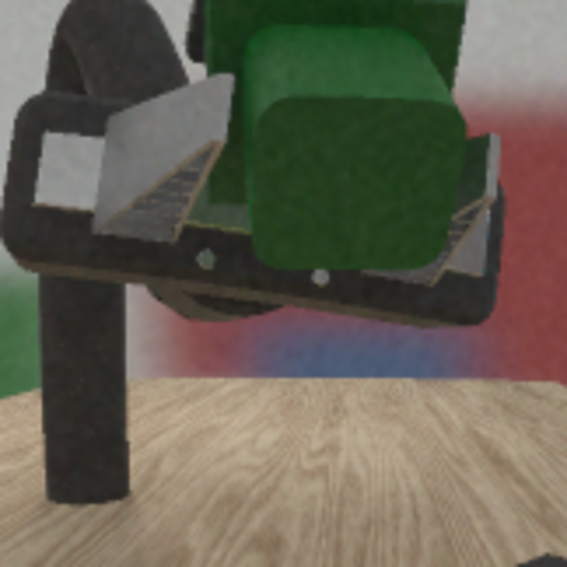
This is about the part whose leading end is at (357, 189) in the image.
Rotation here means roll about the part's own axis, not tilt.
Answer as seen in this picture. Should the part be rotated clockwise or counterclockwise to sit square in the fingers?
Clockwise

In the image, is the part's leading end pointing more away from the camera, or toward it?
Toward

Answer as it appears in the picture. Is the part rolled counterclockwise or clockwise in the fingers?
Counterclockwise
